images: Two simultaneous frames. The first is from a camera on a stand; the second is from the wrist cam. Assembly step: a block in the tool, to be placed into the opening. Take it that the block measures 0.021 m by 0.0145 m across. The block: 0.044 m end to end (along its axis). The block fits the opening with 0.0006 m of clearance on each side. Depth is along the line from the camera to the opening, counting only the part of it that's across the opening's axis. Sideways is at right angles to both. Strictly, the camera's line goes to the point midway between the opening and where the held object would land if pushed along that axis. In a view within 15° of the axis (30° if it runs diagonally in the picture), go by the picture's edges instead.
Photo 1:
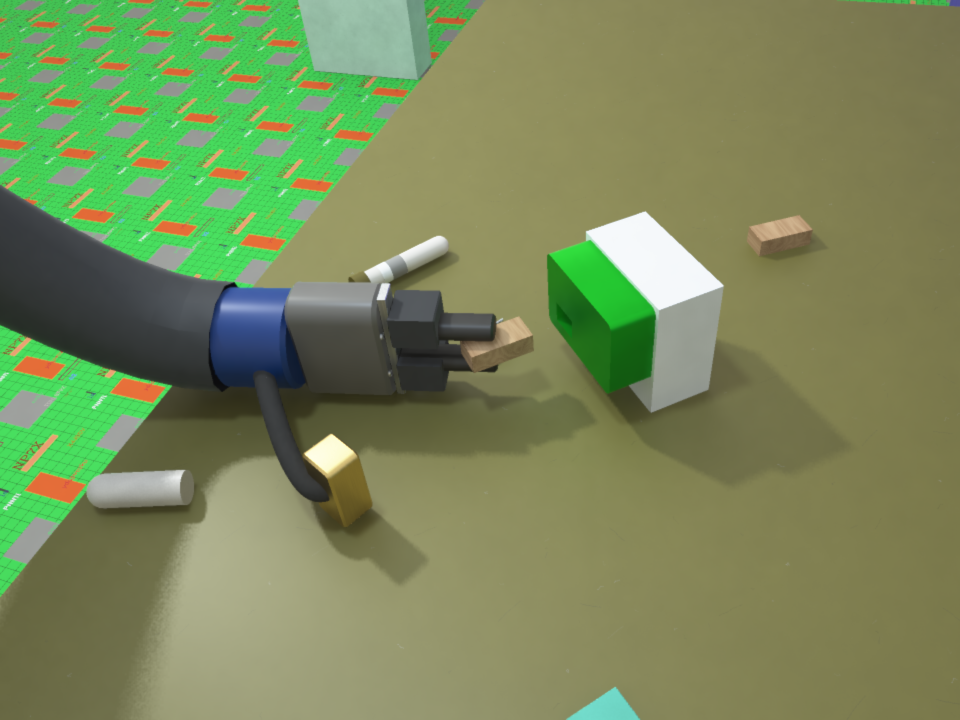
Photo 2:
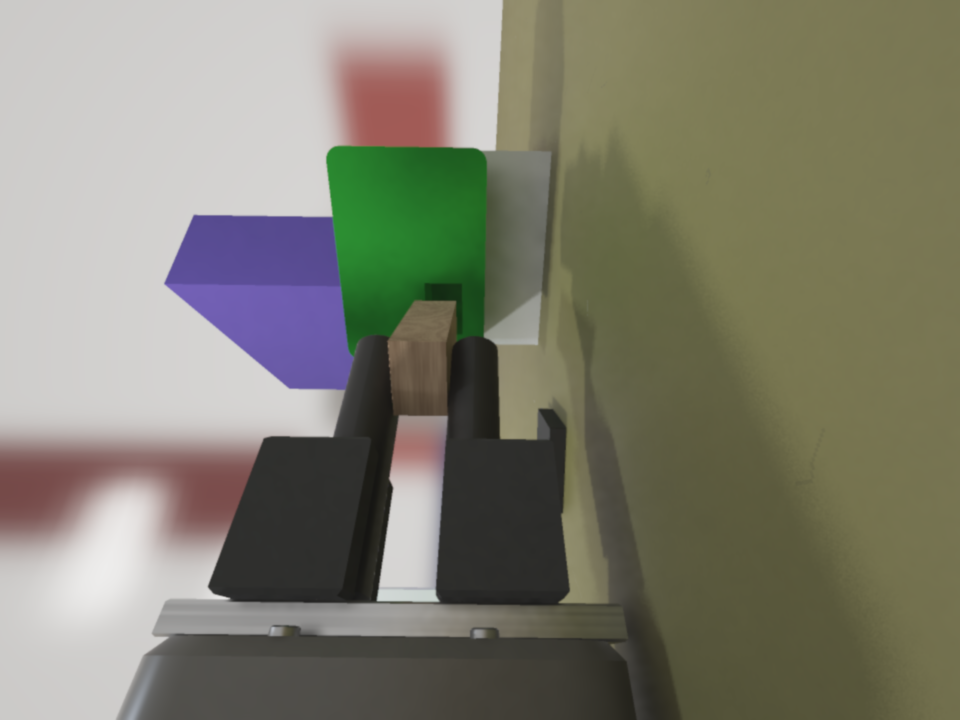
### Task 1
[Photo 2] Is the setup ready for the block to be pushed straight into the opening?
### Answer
Yes. It's lined up and straight, so push it straight in.

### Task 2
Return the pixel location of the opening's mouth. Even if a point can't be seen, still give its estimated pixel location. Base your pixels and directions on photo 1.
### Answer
(564, 320)

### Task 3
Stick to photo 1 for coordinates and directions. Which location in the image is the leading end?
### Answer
(526, 333)

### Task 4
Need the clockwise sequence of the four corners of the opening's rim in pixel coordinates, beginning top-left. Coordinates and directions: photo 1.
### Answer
(556, 302), (571, 321), (572, 338), (556, 319)

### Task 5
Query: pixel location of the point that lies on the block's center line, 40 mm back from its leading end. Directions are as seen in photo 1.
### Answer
(471, 353)

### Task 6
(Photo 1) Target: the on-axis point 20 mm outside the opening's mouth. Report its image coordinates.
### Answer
(537, 330)

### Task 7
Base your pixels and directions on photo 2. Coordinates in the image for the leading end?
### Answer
(436, 329)

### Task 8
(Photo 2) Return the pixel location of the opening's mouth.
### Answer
(443, 309)

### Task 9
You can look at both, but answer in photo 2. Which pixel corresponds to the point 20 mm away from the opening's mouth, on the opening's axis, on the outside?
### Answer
(439, 322)

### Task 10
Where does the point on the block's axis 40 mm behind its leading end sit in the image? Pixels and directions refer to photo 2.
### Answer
(420, 374)

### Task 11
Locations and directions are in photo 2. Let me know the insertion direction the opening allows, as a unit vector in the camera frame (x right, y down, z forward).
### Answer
[0.00, -0.37, 0.93]

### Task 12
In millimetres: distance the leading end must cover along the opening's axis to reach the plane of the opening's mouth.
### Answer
28 mm

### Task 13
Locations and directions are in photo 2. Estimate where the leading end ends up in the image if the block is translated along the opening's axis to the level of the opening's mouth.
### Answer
(443, 310)

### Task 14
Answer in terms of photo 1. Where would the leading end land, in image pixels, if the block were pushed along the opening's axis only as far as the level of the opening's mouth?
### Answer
(564, 319)
